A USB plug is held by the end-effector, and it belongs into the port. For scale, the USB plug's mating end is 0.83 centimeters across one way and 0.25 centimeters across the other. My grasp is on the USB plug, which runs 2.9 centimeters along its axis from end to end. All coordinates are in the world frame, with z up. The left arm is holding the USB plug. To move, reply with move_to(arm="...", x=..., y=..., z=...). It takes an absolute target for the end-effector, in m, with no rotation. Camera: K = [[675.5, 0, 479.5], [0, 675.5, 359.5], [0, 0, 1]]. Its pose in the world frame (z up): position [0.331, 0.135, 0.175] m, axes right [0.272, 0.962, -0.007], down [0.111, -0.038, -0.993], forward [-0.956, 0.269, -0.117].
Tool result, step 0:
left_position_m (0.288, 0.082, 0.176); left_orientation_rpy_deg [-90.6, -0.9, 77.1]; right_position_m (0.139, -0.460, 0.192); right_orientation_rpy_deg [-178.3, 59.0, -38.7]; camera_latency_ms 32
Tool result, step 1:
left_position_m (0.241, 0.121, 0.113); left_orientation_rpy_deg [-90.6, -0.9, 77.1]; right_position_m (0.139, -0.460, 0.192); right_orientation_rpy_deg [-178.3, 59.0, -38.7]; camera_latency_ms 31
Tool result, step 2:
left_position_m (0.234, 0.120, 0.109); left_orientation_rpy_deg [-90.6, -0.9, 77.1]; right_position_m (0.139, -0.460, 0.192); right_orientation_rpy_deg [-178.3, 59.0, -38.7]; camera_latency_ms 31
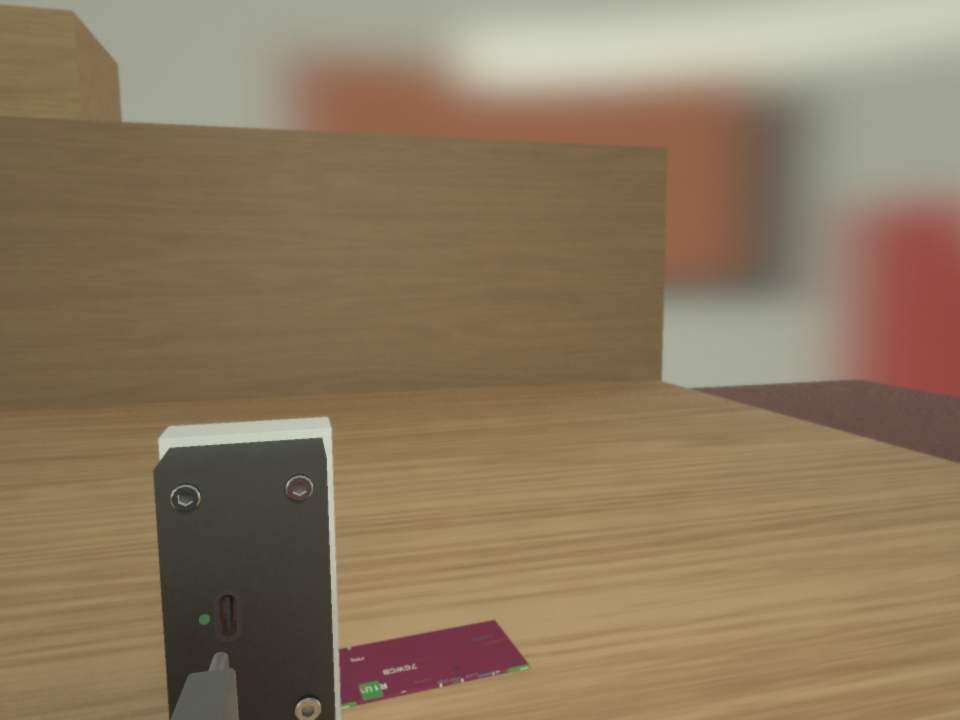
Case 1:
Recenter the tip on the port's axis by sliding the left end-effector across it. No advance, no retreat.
move_to(arm="left", x=0.234, y=0.119, z=0.109)
